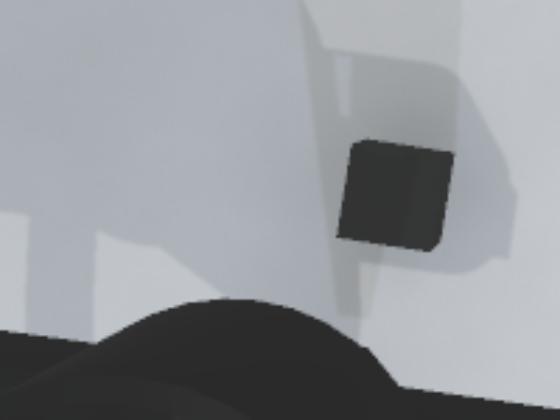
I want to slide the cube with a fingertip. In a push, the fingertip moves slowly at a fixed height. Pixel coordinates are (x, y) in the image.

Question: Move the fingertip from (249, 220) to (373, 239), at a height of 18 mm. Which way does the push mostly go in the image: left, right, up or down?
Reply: right

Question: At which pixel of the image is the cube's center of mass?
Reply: (397, 193)

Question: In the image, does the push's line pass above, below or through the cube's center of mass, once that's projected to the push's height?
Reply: Below it

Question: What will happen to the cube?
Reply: It slides, and turns counterclockwise by about 25° (seen from above).
